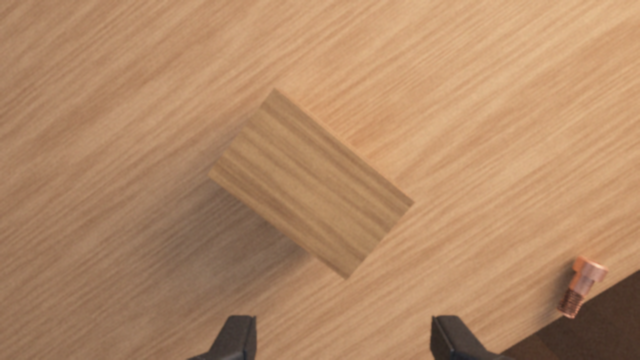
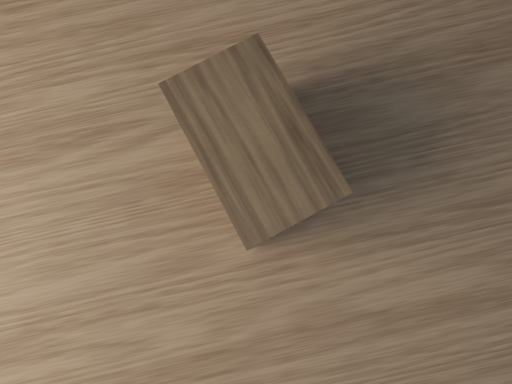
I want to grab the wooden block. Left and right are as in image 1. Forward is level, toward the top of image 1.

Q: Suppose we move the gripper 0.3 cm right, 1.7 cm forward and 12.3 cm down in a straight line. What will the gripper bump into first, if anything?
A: The wooden block
